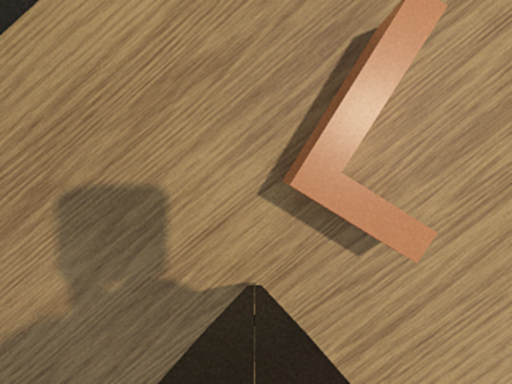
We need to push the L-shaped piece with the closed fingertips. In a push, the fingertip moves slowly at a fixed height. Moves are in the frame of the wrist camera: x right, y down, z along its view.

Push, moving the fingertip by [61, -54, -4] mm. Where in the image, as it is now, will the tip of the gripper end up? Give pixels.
[382, 180]

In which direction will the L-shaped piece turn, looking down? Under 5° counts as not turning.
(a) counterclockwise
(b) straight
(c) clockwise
a
